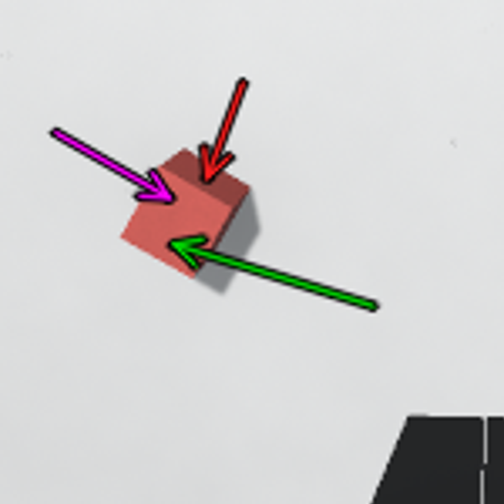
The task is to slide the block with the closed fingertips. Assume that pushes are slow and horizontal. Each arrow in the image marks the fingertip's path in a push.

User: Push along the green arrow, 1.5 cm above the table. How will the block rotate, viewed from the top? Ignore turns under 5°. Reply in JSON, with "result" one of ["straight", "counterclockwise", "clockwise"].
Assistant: {"result": "clockwise"}
